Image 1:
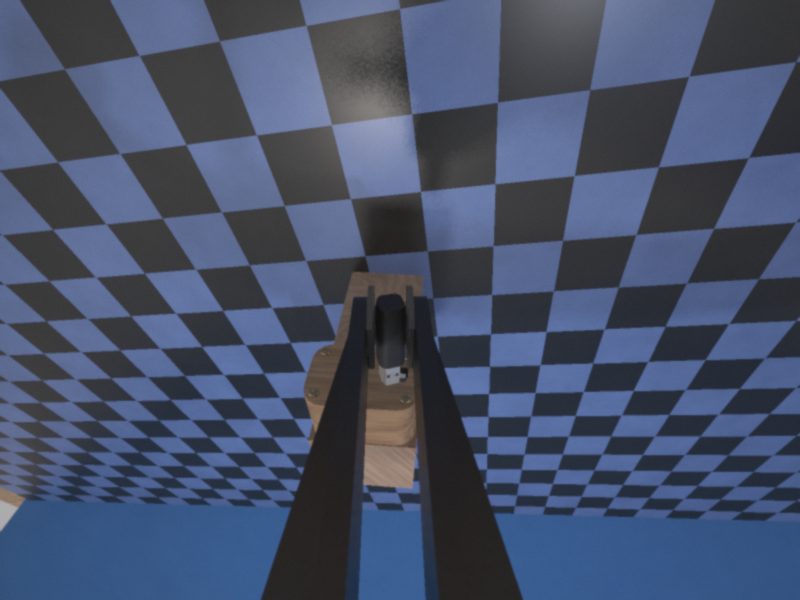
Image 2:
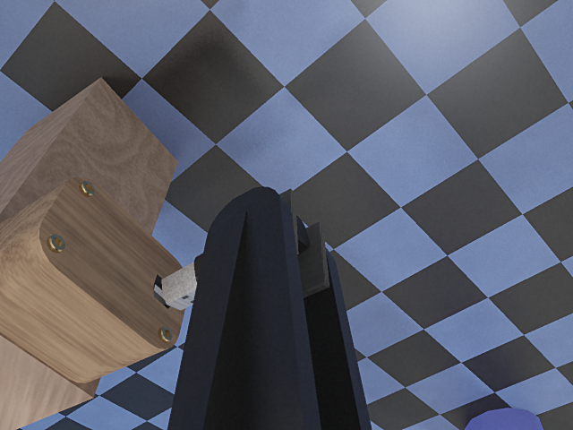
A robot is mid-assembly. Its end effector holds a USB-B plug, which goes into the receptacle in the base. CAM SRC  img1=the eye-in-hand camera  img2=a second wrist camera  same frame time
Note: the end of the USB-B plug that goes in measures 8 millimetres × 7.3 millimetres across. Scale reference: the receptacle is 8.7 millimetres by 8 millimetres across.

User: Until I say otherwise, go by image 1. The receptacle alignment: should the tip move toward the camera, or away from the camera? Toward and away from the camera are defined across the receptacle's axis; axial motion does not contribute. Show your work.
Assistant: Image 1: tip at (390, 377), receptacle at (398, 374)
Image 2: tip at (171, 296), receptacle at (164, 292)
Let g be the gap along the axis, d the offset away from image 1's camera, and s the offset to the right in image 1
s ≈ -3.5 mm
In image 1 it looks -1.4 mm out along the axis: 0.58 g + 0.81 d + 0.01 s = -1.4
In image 2 it looks 1.5 mm out along the axis: 0.8 g + 0.46 d + 0.38 s = 1.5
Solving: g = 7.7 mm, d = -7.2 mm
So: away

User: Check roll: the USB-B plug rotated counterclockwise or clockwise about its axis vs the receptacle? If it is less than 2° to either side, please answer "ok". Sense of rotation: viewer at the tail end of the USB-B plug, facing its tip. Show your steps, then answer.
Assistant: Across its tip, its midline runs from (381, 379) to (399, 375)
Matched to the receptacle, that would run from (380, 377) to (399, 378)
So it's rolled about 20° counterclockwise
So: counterclockwise

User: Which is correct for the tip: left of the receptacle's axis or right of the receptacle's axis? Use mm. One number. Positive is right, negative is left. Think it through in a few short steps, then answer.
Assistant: Tip at (390, 377), receptacle at (398, 374)
Gap along the axis ≈ 7.6 mm
Pushed straight in, it lands at (390, 387)
Its miss has a component of 7.9 px left
Scale that way ≈ 2.25 px/mm
Offset = 7.9 / 2.25 = 3.5 mm
So: -3.5

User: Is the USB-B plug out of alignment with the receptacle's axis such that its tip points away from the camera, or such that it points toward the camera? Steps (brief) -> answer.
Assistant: If it were straight, the USB-B plug would be seen about 35° from end-on
It's seen about 39° from end-on
Its tail end leans 39 - 35 = 4° away from the camera, so its tip points toward the camera
So: toward

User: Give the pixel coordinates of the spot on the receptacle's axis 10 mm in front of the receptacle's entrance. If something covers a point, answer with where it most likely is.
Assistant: (398, 360)

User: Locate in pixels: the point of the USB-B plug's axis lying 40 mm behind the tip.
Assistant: (390, 305)

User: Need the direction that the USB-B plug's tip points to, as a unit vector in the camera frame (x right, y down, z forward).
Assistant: [-0.02, 0.78, 0.63]

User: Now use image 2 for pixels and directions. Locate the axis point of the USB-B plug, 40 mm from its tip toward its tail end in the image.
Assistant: (294, 230)

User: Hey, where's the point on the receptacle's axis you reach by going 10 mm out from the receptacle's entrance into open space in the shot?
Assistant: (190, 280)

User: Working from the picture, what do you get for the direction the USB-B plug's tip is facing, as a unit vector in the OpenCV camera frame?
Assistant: [-0.84, 0.46, 0.30]

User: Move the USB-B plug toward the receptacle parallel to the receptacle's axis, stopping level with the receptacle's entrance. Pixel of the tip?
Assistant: (151, 305)
